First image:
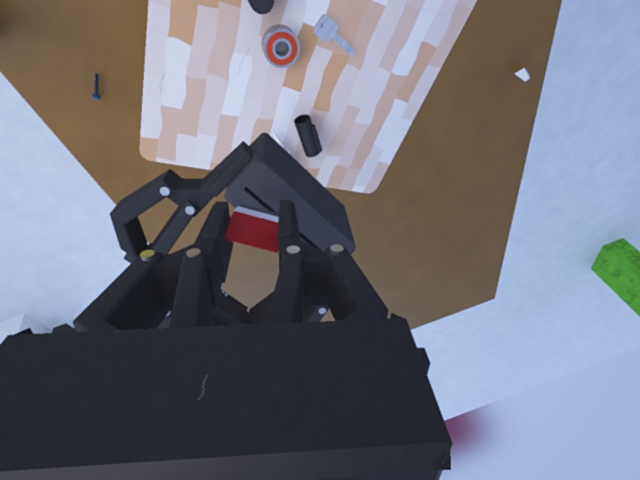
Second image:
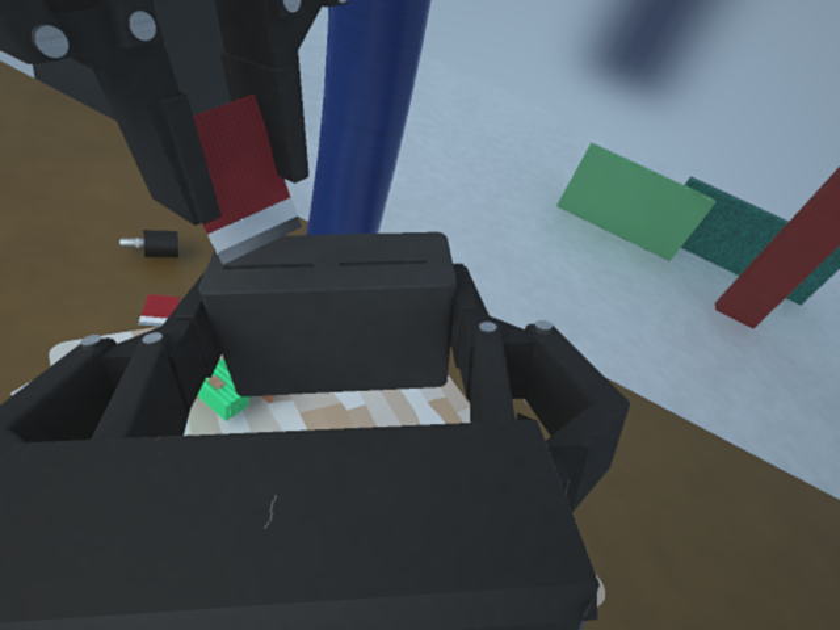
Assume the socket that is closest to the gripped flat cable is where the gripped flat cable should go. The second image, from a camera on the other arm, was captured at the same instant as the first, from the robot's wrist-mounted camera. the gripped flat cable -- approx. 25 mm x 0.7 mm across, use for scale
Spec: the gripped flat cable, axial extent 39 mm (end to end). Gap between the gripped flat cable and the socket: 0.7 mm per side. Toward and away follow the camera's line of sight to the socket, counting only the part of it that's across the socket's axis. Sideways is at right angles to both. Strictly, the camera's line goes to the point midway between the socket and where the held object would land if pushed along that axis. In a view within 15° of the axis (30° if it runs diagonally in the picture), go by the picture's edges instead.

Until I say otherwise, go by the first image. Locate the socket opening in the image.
x=264, y=204

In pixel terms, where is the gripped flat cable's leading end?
x=263, y=210

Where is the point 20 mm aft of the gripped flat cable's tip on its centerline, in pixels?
x=256, y=226

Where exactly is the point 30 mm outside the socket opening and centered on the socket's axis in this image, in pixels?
x=261, y=235

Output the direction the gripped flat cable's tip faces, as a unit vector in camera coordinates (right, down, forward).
[0.04, -0.43, 0.90]

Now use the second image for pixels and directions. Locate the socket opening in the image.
x=269, y=265

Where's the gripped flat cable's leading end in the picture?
x=263, y=244

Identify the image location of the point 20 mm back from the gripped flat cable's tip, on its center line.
x=236, y=182

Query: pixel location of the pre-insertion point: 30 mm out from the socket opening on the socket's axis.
x=248, y=172

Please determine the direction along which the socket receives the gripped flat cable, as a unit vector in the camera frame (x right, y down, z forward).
[-0.02, 0.74, 0.67]

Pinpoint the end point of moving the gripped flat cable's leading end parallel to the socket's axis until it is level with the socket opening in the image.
x=268, y=264

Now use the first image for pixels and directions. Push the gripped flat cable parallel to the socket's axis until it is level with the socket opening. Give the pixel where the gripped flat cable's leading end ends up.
x=264, y=203

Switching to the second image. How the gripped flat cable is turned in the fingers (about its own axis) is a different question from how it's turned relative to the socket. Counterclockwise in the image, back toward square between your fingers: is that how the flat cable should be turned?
Yes

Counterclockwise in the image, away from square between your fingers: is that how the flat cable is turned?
No

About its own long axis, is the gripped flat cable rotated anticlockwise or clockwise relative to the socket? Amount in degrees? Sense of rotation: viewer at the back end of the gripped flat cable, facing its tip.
31° anticlockwise

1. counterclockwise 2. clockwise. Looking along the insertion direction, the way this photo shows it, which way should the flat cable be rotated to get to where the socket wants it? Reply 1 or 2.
2

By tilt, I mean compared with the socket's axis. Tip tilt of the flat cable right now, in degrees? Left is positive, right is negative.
-9°
